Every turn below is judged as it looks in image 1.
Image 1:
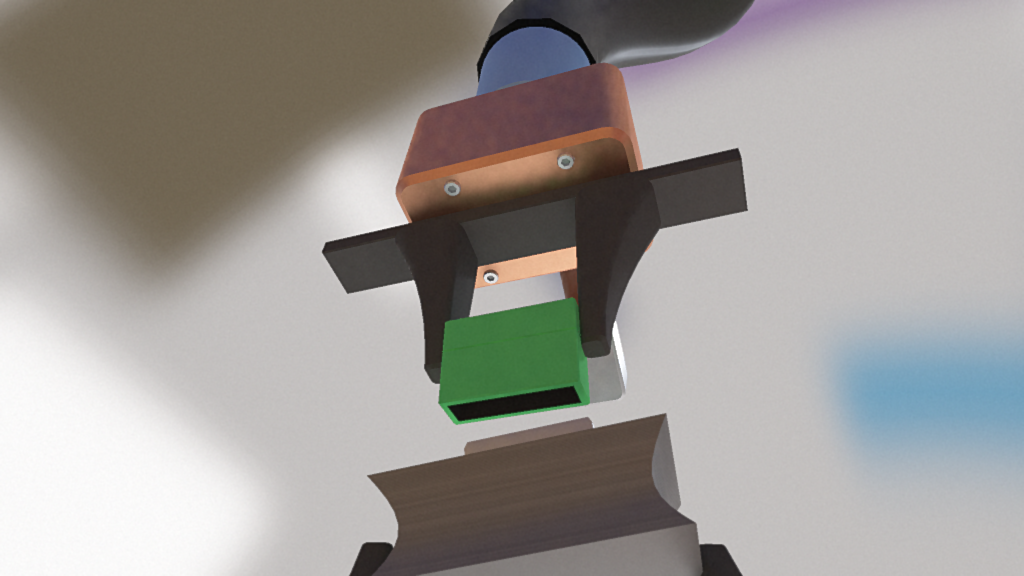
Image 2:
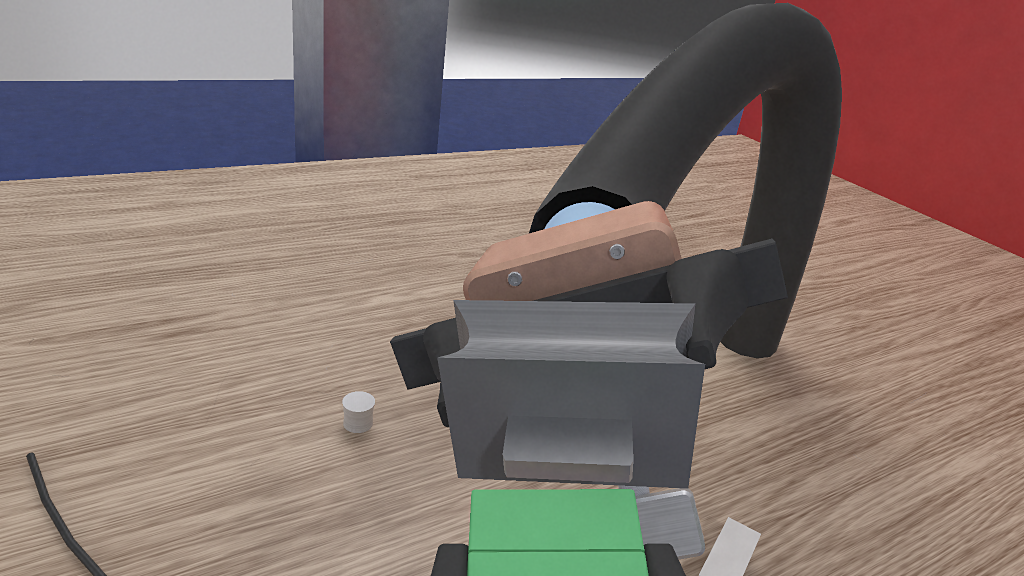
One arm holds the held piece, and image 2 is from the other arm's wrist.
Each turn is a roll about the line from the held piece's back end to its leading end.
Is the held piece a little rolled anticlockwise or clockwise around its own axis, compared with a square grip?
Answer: anticlockwise
